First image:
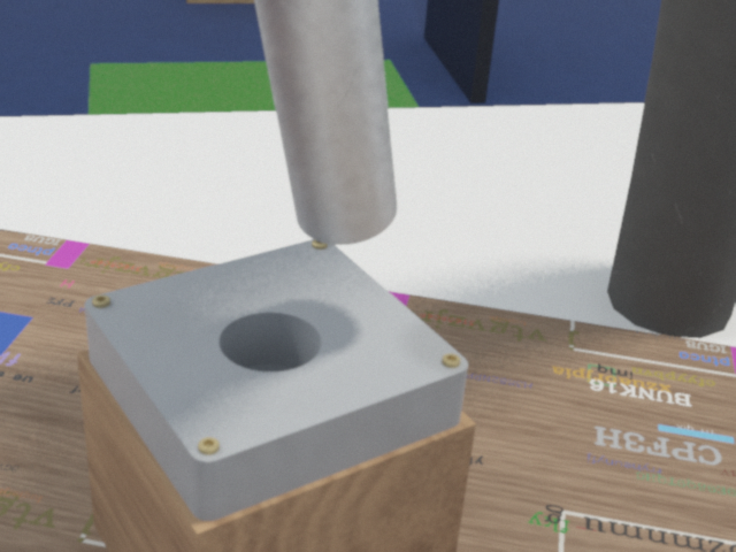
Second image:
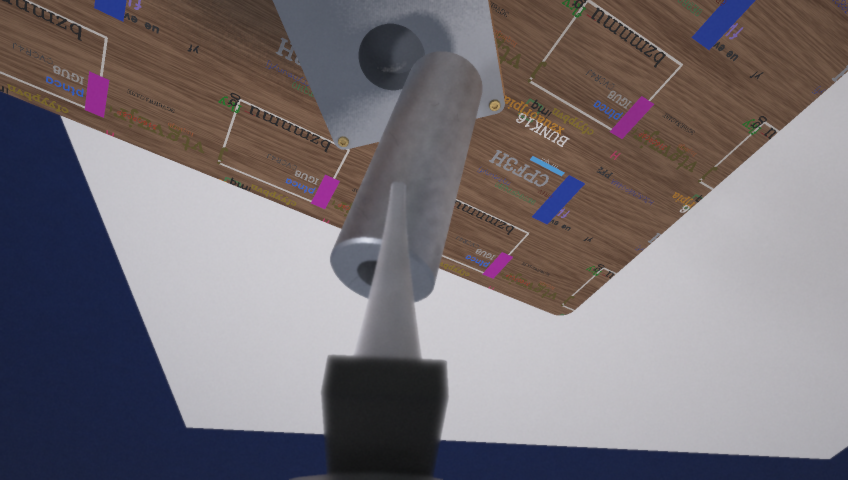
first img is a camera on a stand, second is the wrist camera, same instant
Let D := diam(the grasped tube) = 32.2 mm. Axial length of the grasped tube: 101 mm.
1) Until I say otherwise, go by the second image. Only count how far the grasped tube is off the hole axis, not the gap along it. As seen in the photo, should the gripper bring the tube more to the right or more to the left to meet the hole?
It should bring it more to the left.

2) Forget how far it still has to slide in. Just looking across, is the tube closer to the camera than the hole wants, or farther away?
closer

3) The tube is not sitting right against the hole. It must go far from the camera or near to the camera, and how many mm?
Far from the camera, by 4.8 mm.

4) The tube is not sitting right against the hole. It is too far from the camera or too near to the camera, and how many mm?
Too near to the camera, by 4.8 mm.

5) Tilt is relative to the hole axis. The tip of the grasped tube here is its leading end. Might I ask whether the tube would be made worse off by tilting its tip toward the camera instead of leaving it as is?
Yes

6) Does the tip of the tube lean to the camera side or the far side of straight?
It leans to the camera side, by 10°.

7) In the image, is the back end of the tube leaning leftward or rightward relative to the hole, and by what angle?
Leftward, 12°

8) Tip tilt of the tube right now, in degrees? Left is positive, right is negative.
-12°
